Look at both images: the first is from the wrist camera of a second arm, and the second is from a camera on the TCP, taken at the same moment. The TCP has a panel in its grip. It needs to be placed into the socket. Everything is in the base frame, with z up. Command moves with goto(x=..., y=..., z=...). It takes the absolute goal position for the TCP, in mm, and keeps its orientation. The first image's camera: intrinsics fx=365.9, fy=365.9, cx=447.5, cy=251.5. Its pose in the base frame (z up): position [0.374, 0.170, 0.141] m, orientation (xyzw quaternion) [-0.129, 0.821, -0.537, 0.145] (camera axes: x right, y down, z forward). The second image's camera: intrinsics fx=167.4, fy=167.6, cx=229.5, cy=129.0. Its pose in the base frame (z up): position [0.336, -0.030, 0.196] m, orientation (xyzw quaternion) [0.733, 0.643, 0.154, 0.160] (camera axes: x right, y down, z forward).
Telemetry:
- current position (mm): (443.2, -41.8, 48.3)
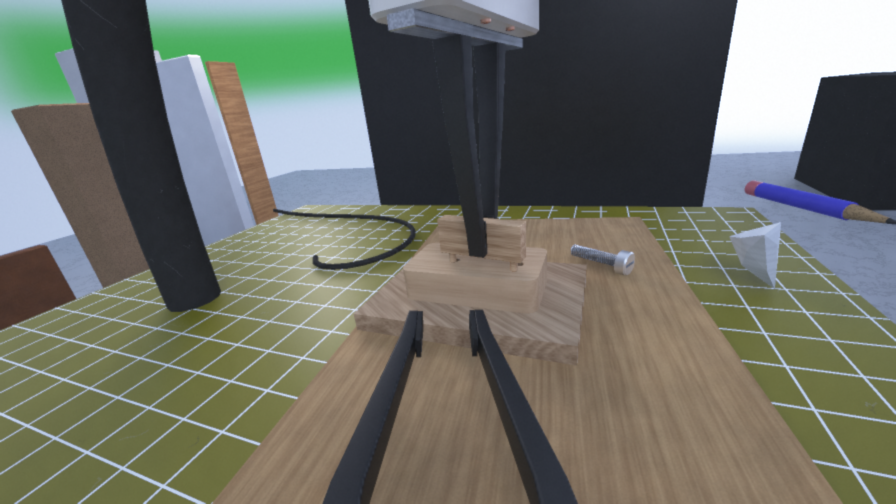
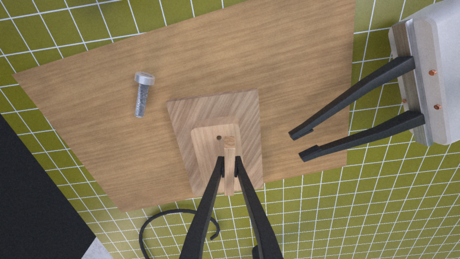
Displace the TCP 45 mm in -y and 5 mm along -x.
goto(x=438.2, y=-86.8, z=48.3)
